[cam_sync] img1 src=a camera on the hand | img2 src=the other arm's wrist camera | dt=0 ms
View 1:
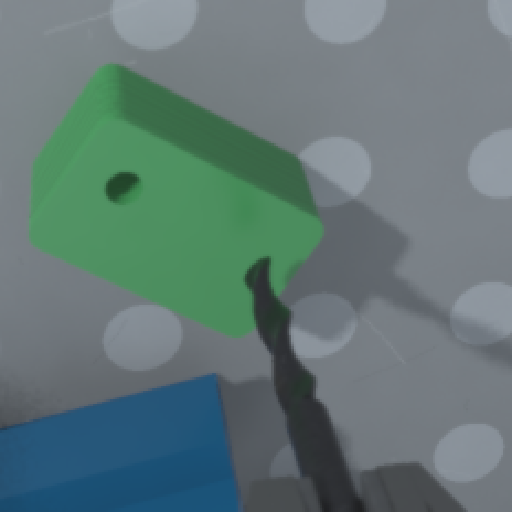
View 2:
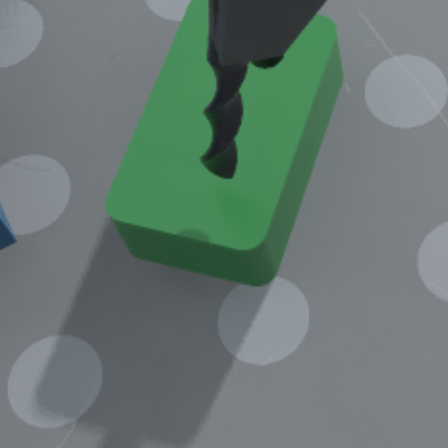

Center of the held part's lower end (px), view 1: (257, 270)
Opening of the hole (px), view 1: (124, 188)
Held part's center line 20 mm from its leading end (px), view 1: (284, 350)
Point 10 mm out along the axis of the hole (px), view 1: (127, 232)
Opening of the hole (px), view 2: (266, 52)
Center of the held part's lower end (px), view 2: (217, 167)
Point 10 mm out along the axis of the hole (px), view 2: (258, 22)
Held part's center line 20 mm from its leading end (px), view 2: (223, 104)
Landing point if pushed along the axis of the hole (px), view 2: (223, 183)
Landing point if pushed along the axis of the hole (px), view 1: (251, 243)
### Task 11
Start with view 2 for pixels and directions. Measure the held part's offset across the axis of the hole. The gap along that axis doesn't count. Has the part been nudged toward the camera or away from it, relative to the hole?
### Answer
Toward it
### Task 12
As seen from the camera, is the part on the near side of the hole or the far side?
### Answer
near
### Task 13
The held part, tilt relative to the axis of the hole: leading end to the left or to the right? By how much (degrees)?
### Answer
11° left
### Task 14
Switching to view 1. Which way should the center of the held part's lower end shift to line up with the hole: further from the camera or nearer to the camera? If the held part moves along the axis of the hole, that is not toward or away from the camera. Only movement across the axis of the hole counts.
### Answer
Nearer
